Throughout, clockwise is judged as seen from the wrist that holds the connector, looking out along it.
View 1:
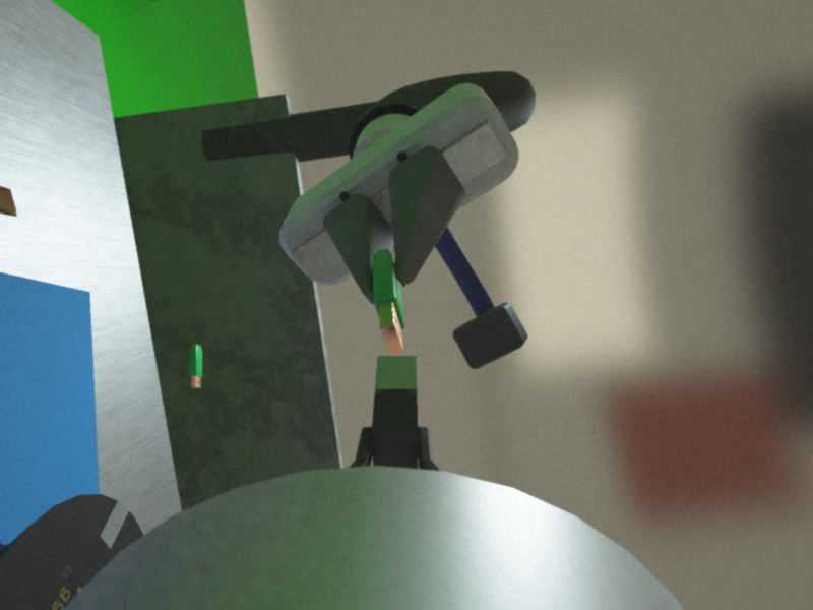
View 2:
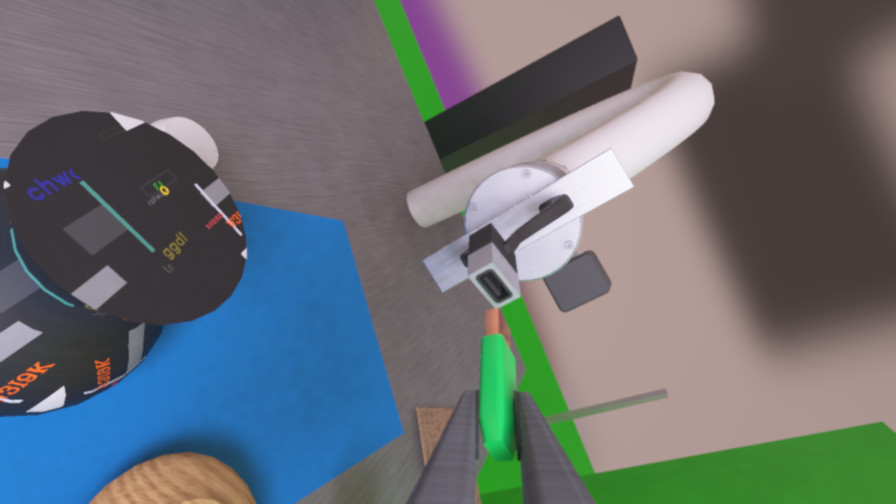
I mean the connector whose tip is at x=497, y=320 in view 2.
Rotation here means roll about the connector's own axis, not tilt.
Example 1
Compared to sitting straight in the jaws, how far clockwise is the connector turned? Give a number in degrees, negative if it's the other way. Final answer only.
-21
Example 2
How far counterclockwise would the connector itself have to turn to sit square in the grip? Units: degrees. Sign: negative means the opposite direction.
-21
